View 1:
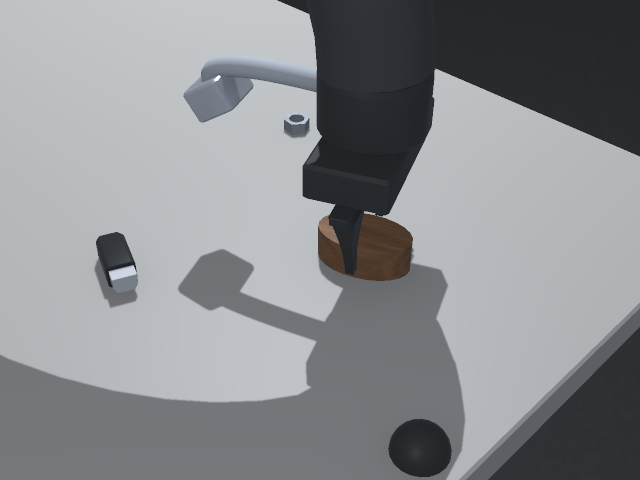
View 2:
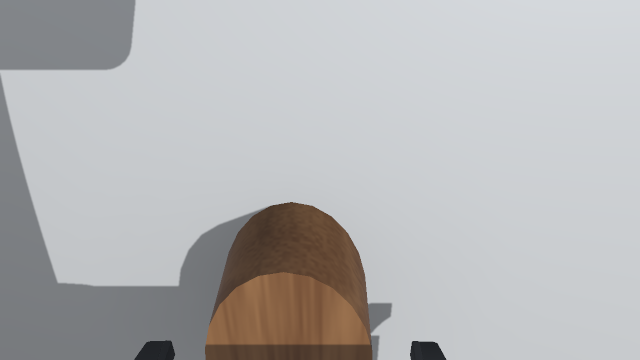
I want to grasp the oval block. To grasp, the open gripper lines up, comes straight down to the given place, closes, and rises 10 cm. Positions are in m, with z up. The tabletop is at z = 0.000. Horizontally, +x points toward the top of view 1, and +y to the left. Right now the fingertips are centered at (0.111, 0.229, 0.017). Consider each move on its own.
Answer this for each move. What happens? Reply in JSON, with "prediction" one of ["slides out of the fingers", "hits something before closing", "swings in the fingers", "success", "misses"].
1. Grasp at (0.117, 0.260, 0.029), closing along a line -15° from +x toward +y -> {"prediction": "misses"}
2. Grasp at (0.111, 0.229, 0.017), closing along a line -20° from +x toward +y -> {"prediction": "success"}
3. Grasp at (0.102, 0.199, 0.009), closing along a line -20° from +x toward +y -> {"prediction": "slides out of the fingers"}
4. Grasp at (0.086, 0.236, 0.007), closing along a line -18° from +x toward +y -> {"prediction": "hits something before closing"}
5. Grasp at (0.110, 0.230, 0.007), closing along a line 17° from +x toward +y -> {"prediction": "success"}
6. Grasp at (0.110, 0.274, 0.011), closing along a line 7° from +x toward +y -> {"prediction": "misses"}
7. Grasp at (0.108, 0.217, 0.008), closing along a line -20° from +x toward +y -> {"prediction": "success"}
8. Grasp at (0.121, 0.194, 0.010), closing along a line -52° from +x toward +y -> {"prediction": "hits something before closing"}
